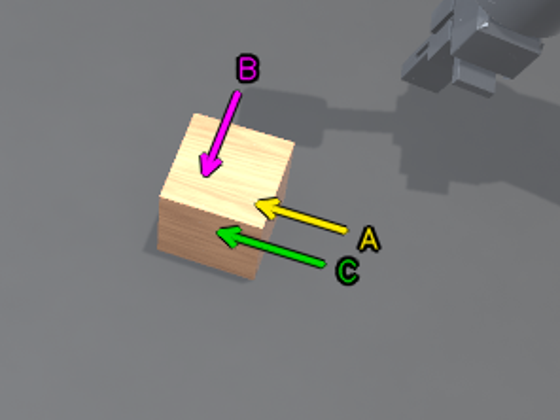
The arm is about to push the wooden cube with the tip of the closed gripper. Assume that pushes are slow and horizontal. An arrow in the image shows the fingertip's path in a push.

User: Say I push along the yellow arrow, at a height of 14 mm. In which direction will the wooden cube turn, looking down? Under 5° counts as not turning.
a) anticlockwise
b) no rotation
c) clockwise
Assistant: a
